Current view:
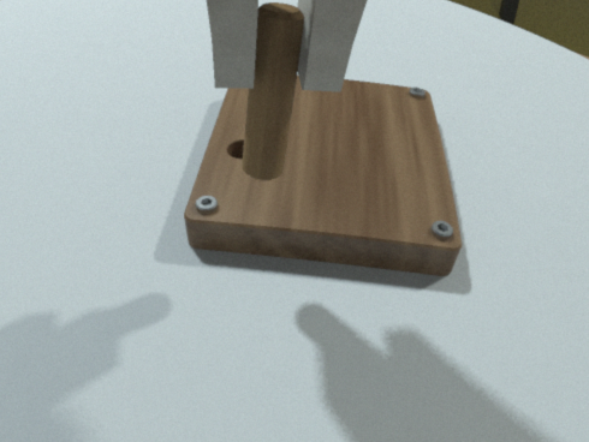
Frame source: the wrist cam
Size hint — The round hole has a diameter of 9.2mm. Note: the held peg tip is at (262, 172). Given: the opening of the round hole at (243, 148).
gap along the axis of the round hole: 19 mm
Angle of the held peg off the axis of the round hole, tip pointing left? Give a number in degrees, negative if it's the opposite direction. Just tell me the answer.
6
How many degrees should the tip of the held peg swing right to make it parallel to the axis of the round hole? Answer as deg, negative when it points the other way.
6
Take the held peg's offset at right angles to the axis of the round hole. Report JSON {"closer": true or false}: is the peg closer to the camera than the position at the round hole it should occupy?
{"closer": true}
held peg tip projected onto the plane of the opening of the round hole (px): (262, 232)
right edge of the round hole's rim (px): (259, 148)
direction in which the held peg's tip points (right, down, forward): [-0.04, 0.65, 0.76]
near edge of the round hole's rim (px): (243, 158)
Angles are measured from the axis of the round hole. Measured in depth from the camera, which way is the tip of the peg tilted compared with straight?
Toward the camera
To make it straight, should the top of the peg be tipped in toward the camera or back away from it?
It should be tipped 5 degrees in toward the camera.
